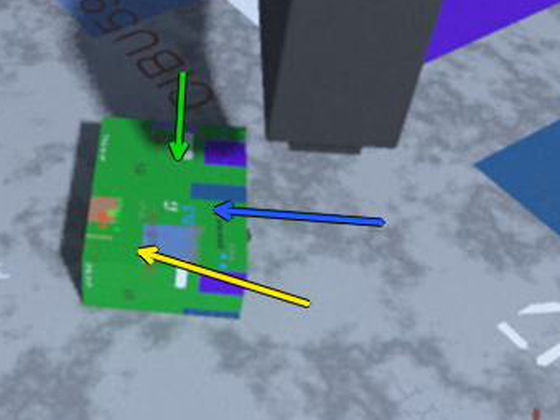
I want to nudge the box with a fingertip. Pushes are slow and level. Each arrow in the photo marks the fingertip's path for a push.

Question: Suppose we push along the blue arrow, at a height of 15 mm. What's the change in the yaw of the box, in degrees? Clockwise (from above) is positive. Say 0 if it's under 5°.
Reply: 0
